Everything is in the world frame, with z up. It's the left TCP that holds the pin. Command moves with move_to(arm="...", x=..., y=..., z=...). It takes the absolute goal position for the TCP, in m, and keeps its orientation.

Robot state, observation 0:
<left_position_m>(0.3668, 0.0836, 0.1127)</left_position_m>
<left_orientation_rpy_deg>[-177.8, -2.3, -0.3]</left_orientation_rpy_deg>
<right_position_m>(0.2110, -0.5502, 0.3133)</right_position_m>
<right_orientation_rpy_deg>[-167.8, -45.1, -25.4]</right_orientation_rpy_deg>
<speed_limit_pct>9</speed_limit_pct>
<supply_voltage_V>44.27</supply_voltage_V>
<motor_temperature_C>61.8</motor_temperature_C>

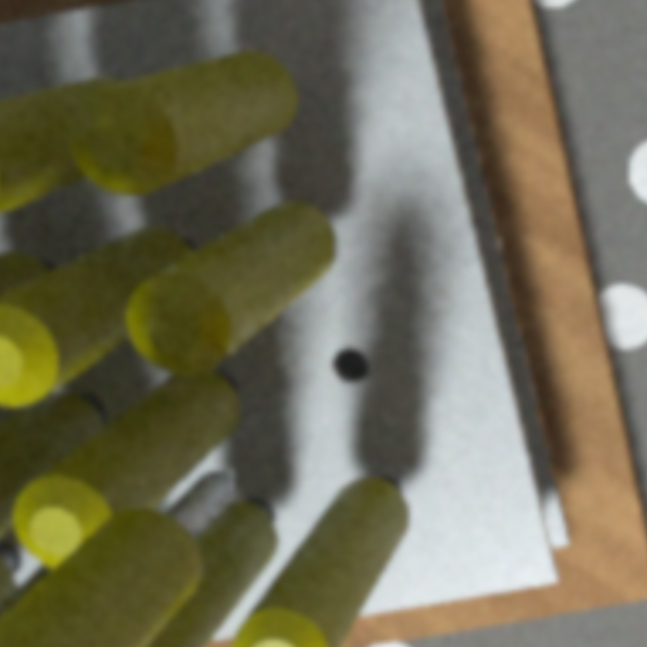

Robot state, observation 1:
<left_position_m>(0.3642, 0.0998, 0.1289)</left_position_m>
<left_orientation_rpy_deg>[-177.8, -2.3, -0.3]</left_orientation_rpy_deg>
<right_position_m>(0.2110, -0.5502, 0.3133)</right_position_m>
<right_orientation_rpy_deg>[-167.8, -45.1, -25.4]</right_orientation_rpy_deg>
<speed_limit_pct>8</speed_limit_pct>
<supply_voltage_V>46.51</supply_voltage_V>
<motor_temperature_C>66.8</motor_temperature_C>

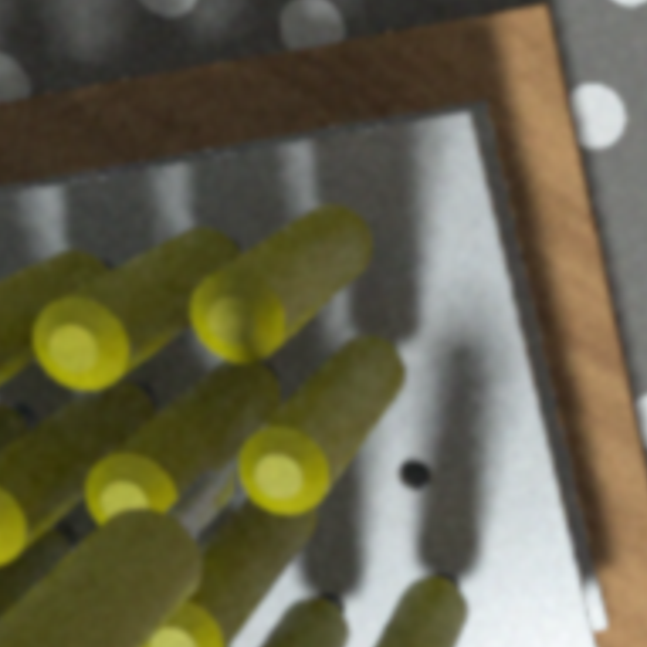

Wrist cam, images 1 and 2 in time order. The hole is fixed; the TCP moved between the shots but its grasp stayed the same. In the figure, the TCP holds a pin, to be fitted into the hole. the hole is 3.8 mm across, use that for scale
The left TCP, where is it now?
(0.3642, 0.0998, 0.1289)

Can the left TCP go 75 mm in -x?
move_to(arm="left", x=0.2892, y=0.0998, z=0.1289)
